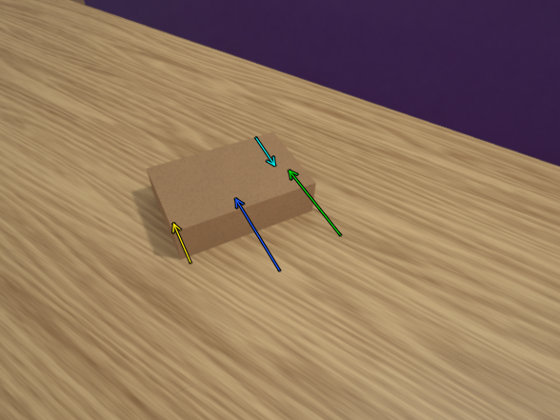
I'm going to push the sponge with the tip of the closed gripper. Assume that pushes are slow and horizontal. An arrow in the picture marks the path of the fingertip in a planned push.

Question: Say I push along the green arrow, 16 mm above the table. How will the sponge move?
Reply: It slides, and turns counterclockwise by about 30° (seen from above).

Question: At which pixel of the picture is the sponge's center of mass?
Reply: [231, 190]

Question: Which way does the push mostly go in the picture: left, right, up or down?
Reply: up

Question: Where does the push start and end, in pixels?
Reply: From [340, 235] to [289, 170]
